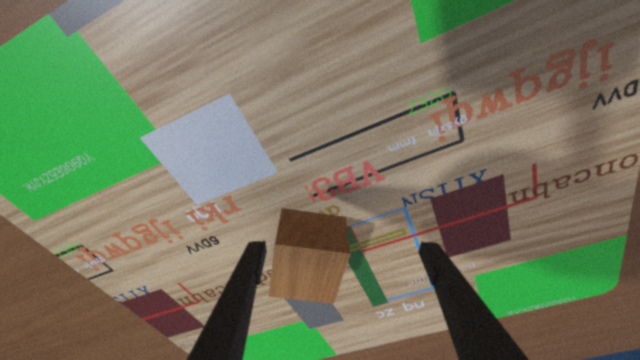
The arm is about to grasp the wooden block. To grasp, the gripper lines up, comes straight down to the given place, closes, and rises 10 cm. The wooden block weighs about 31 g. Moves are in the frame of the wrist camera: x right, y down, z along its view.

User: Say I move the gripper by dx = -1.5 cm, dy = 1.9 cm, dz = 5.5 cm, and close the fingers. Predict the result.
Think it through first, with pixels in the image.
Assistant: Open fingertips: (259, 255) and (361, 256)
Their height above the table: 1.6 cm
Way in: clear.
The fingers overlap it by 1.5 cm from their tips.
Width at the pads: 4.0 cm
Once gripped, the pads press on it about 10° from head-on.
Weight: about 31 g
Center of mass: (307, 255), 0.1 cm horizontally from the middle of where it's gripped
The pads can hold that.
Answer: It's held firmly, and lifts cleanly.

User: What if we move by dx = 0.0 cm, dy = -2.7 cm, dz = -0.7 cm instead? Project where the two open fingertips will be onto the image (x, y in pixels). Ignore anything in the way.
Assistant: (262, 177) and (426, 179)

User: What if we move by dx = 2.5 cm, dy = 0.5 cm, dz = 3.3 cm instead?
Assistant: (326, 240) and (443, 241)

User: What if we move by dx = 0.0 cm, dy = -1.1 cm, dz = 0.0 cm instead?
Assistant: (266, 217) and (419, 218)

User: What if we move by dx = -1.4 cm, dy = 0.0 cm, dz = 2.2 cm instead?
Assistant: (245, 234) and (373, 235)
